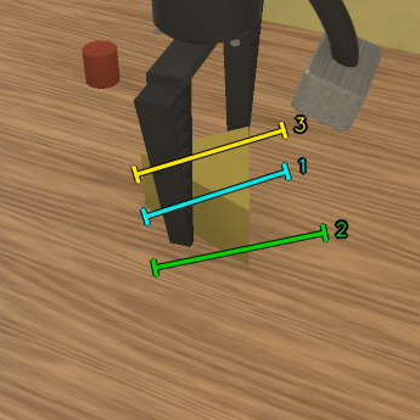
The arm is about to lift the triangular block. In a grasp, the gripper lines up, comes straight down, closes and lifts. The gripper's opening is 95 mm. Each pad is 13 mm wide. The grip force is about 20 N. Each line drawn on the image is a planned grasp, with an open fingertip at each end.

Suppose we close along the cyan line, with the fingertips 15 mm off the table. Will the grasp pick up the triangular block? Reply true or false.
true
